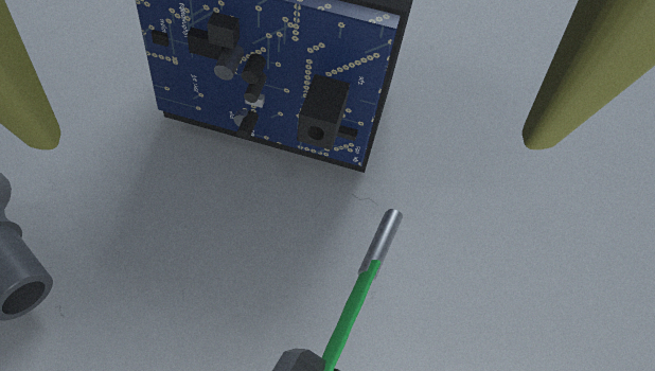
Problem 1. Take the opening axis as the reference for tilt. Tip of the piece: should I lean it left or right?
Left.
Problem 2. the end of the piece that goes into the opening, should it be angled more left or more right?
left
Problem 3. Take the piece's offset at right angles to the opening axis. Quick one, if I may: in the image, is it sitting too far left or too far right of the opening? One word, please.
right
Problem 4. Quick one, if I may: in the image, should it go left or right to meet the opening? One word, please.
left
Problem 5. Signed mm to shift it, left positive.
25.3 mm
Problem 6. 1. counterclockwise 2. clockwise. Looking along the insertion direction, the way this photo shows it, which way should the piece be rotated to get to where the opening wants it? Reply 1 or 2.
1
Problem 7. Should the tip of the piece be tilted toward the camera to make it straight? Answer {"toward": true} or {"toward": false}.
{"toward": false}
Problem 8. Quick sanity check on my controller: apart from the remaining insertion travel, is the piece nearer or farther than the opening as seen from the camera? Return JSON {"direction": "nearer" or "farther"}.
{"direction": "nearer"}
